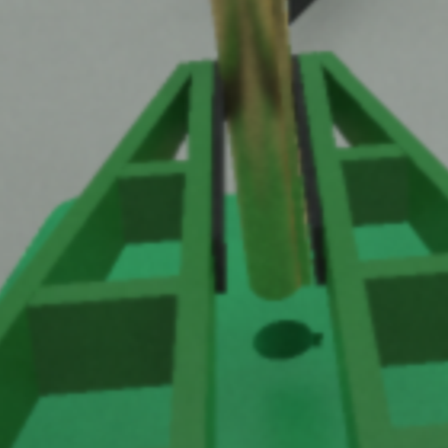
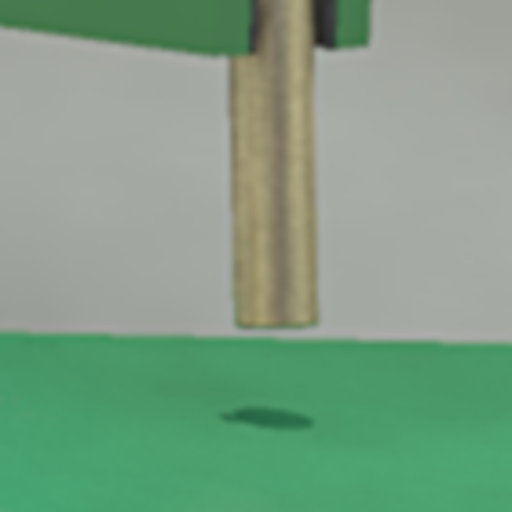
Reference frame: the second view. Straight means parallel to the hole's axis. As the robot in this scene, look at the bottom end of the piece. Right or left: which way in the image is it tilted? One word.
right
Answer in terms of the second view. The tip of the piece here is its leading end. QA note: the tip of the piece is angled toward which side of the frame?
Right
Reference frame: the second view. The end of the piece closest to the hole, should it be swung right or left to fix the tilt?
It should be swung left.
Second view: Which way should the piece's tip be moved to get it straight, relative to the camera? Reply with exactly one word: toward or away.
away
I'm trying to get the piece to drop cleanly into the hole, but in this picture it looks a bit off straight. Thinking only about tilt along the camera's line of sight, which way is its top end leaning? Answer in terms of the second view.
Away from the camera
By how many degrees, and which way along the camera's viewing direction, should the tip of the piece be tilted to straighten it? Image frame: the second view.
11° away from the camera
